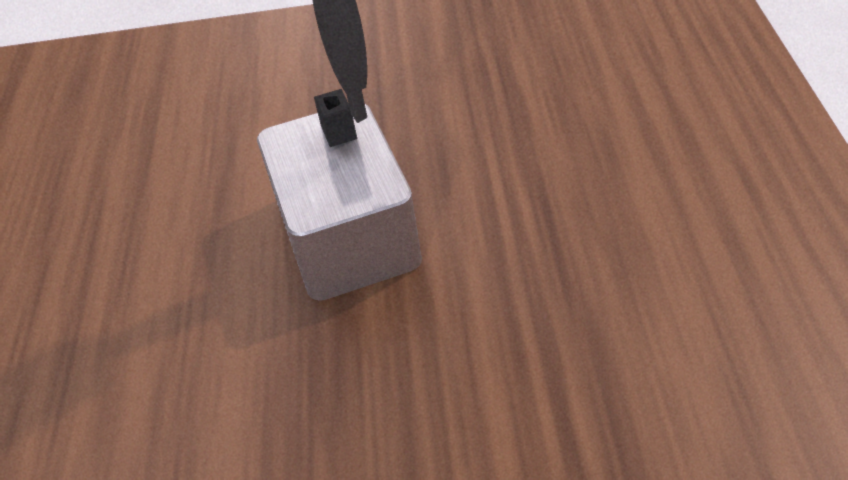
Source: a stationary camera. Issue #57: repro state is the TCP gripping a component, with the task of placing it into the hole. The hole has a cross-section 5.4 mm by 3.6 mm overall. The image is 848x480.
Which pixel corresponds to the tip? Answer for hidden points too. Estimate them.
(359, 116)

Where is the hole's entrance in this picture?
(332, 102)

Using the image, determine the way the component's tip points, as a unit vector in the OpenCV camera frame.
[0.12, 0.71, 0.70]

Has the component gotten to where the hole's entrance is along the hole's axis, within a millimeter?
Yes

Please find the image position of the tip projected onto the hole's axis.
(331, 101)

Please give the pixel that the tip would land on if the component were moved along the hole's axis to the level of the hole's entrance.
(359, 117)

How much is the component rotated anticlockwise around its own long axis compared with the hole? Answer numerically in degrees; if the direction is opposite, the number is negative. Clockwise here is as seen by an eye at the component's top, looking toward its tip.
3.3

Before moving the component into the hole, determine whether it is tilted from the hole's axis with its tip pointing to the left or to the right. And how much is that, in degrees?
Right, 0.9 degrees

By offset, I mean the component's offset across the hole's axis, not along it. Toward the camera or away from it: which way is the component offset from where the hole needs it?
Toward

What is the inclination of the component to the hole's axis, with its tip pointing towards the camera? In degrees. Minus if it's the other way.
3.7

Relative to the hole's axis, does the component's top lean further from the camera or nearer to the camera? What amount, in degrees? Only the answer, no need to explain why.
Further, 3.7 degrees
